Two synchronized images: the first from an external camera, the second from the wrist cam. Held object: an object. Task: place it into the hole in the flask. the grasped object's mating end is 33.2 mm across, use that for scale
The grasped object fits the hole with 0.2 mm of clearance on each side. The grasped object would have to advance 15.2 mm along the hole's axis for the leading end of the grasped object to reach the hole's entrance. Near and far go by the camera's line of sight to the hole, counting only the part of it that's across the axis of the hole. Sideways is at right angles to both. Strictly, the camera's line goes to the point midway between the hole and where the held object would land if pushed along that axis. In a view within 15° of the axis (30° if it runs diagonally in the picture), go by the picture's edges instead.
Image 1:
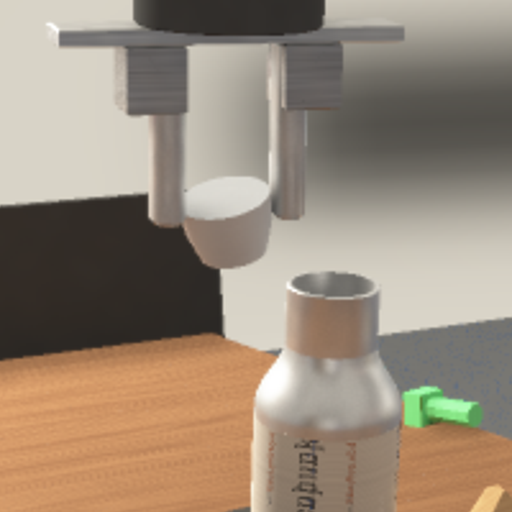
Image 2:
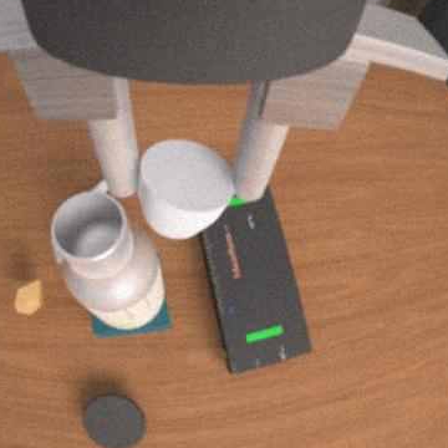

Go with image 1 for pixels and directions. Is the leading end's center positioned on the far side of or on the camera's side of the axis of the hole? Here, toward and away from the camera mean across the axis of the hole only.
Camera's side
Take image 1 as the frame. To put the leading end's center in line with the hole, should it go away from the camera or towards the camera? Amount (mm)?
Away, 12.3 mm
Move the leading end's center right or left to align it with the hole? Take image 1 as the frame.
Right
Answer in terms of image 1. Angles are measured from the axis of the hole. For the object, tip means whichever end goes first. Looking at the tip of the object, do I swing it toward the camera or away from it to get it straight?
Toward
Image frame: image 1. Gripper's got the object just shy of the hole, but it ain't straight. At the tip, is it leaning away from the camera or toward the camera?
Away
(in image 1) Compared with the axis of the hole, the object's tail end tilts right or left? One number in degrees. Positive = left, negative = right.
11
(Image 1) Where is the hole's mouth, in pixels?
x=333, y=284
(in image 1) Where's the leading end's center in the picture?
x=234, y=252
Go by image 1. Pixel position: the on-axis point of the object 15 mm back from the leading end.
x=227, y=217
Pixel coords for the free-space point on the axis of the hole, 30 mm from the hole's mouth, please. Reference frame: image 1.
x=337, y=210
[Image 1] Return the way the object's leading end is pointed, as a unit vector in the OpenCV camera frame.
[0.13, 0.86, 0.49]
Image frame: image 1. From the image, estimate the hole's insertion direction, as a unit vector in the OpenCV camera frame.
[-0.05, 0.95, 0.29]
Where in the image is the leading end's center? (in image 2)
x=174, y=212
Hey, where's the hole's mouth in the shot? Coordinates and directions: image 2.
x=87, y=224
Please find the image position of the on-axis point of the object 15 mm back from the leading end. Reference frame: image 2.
x=183, y=188
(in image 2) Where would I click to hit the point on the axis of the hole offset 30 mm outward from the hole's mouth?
x=68, y=188
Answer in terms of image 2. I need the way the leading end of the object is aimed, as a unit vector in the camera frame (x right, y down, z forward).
[-0.26, 0.62, 0.74]
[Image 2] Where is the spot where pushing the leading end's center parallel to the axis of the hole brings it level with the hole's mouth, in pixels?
x=174, y=228
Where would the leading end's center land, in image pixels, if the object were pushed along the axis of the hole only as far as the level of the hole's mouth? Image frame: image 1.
x=233, y=289
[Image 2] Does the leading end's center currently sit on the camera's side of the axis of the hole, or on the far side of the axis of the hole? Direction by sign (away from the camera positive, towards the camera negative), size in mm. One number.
-15.7
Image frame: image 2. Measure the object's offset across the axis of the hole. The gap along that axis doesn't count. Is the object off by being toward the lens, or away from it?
Toward the lens, 15.7 mm.
